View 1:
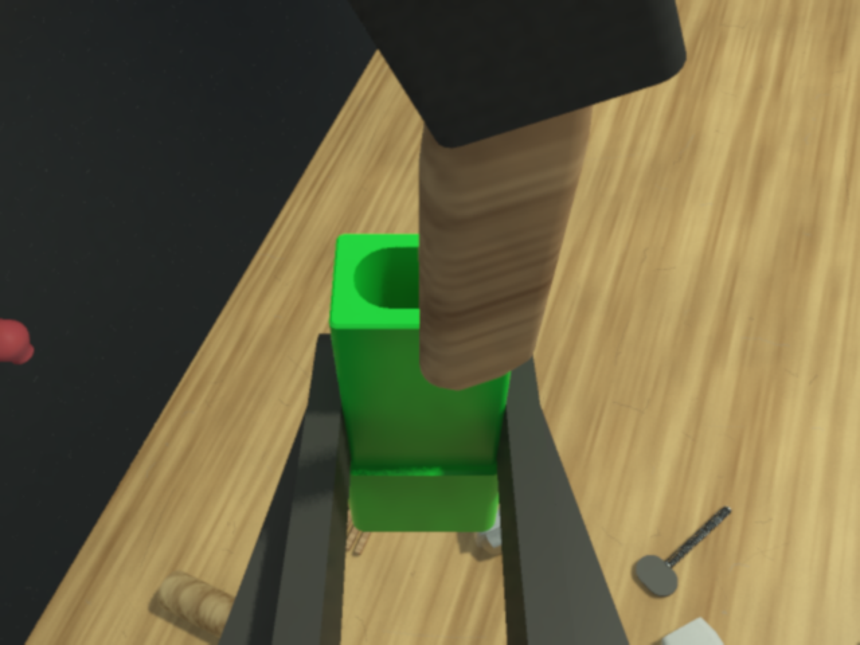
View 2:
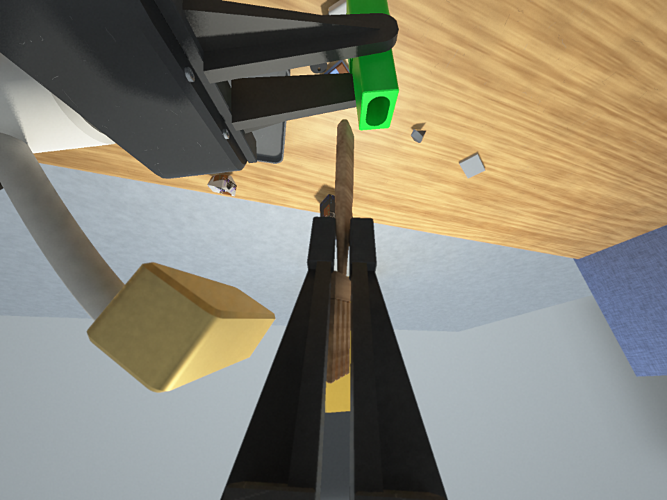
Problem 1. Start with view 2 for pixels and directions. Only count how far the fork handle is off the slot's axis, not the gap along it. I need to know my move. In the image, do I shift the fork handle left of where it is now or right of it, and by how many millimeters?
Right of it, 15 mm
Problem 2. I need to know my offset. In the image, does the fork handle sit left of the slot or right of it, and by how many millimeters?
Left of it, 15 mm
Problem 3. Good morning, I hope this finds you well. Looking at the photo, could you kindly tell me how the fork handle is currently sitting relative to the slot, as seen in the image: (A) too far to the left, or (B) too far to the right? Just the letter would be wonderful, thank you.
A
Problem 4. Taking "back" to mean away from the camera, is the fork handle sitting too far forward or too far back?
too far back
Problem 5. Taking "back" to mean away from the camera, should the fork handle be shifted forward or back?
forward
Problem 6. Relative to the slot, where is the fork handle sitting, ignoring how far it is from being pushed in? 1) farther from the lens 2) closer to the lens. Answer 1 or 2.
1
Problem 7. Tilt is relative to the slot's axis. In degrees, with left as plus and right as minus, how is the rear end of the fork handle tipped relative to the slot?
+6°
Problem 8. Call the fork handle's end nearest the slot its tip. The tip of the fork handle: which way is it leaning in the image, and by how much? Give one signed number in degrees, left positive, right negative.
-6°
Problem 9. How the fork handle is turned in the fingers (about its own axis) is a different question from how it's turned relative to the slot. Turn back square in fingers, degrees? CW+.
+20°
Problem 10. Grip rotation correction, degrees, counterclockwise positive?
-20°
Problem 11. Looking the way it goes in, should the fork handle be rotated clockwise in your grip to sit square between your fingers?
Yes
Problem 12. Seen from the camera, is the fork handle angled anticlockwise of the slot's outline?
Yes
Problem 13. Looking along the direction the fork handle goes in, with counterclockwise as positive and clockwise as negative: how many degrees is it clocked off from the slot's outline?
20°
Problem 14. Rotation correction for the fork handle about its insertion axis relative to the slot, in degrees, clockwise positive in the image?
+20
